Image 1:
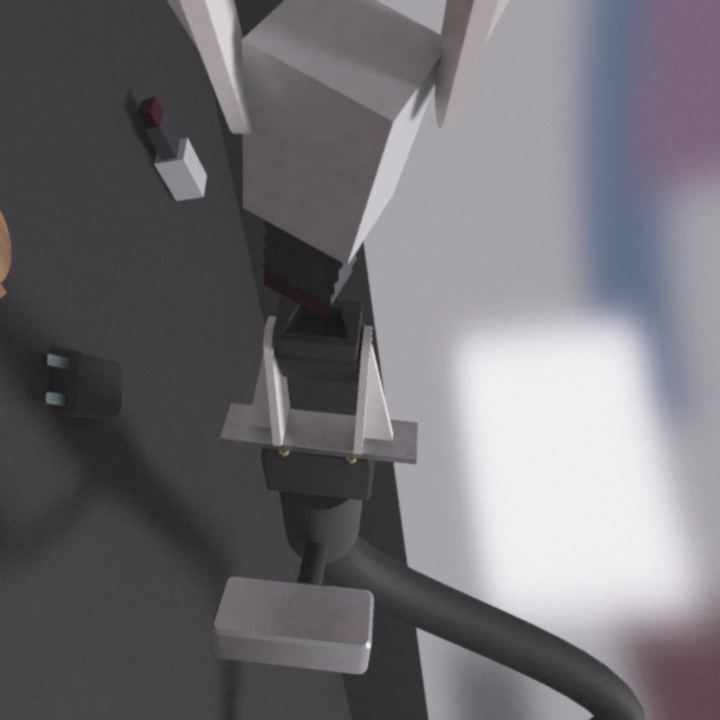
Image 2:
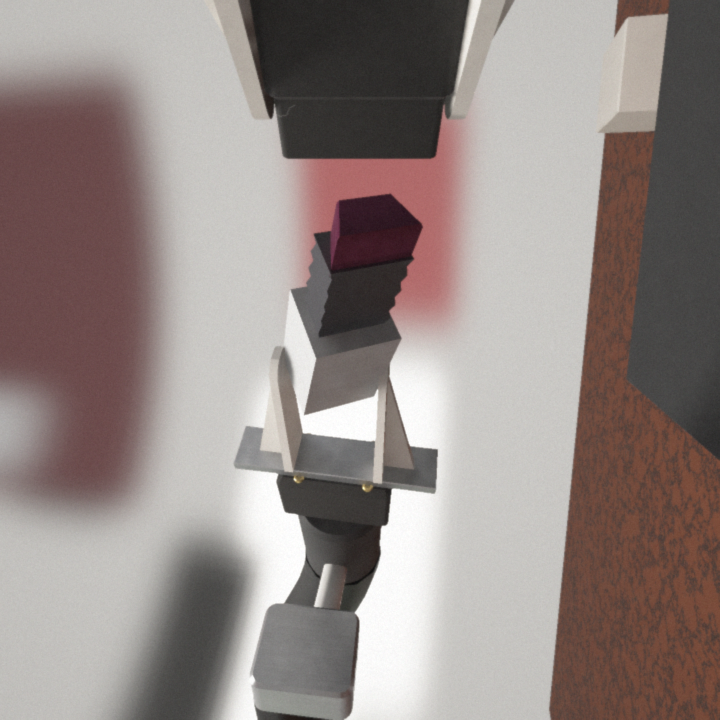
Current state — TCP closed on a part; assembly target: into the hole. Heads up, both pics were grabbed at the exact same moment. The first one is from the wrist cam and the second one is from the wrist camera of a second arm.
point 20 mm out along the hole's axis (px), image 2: (359, 199)
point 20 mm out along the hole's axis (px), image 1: (315, 292)
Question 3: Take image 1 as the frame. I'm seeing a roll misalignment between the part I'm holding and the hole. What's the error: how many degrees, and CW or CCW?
21° CW
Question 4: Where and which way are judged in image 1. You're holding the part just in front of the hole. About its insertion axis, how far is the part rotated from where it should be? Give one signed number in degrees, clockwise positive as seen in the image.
+21°
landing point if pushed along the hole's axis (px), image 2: (375, 133)
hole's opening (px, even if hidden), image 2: (359, 129)
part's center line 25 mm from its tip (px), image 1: (312, 247)
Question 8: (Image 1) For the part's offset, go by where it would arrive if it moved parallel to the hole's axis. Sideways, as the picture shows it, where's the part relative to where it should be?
Too far left
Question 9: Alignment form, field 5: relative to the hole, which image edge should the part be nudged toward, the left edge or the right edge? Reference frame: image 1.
Right edge
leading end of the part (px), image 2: (373, 212)
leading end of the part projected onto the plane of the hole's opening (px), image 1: (308, 321)
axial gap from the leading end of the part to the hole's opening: 23.4 mm
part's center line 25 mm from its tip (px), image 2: (356, 274)
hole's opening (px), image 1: (318, 319)
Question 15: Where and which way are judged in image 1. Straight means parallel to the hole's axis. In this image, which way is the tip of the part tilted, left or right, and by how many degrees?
Left, 10 degrees
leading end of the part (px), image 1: (303, 289)
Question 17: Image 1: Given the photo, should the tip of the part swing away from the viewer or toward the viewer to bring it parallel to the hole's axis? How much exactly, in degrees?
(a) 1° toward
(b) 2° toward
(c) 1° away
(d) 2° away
b
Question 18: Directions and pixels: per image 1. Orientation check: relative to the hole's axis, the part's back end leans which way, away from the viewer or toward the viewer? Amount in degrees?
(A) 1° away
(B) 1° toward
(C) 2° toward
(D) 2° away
C
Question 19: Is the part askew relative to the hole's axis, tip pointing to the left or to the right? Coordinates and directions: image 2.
right
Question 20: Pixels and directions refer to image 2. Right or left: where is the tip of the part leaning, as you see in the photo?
right
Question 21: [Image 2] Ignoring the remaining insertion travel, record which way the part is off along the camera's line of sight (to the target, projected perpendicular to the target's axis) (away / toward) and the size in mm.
Toward, 1.2 mm
